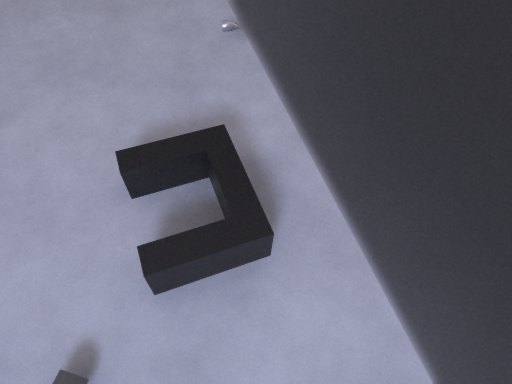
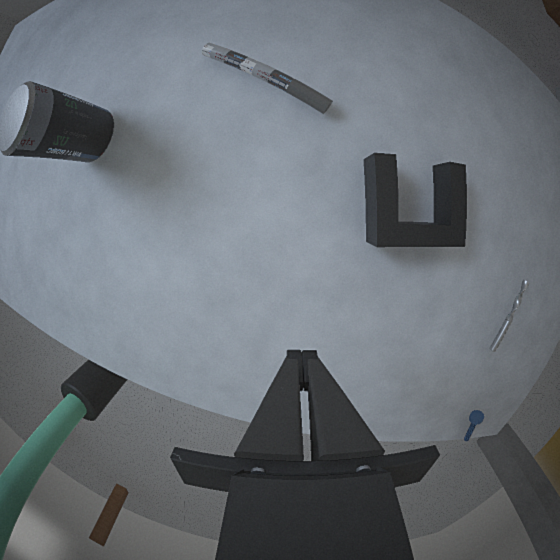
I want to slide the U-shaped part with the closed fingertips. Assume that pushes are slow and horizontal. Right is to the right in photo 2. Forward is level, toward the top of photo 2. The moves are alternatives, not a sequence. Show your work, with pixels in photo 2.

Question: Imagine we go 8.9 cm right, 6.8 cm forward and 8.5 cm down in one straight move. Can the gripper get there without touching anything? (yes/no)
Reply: Path of the gripper's tip: (301, 354) to (395, 233)
Height above the table: 10.0 cm to 1.4 cm
After 11.2 cm, a finger hits the U-shaped part at (383, 246).
Answer: no

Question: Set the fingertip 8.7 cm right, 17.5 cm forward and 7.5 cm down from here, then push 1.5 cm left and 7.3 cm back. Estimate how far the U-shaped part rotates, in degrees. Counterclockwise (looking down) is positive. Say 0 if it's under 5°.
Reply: Center of mass: (418, 210)
Path: (398, 116) to (384, 192)
Looking along the push, its line passes 4.0 cm right of the center of mass.
Pushing on the right turns it counterclockwise.
Answer: 25

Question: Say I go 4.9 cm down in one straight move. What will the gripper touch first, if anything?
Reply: Path of the gripper's tip: (301, 354) to (299, 319)
Height above the table: 10.0 cm to 5.0 cm
Nothing is in the way.
Answer: Nothing

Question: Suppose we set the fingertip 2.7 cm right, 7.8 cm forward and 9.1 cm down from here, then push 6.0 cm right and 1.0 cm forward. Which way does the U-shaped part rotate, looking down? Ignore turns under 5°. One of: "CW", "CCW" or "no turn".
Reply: Center of mass: (418, 210)
Path: (328, 217) to (391, 210)
Looking along the push, its line passes 0.1 cm left of the center of mass.
That leaves almost no lever to turn it.
Answer: no turn

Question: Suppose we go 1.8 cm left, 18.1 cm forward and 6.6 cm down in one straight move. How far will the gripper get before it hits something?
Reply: Path of the gripper's tip: (301, 354) to (277, 96)
Height above the table: 10.0 cm to 3.3 cm
Nothing is in the way.
Answer: All the way

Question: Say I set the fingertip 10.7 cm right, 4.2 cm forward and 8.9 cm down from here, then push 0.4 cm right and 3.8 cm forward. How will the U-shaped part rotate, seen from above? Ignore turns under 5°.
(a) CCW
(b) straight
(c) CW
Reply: Center of mass: (418, 210)
Path: (407, 260) to (414, 222)
Looking along the push, its line passes 0.1 cm right of the center of mass.
That leaves almost no lever to turn it.
Answer: b
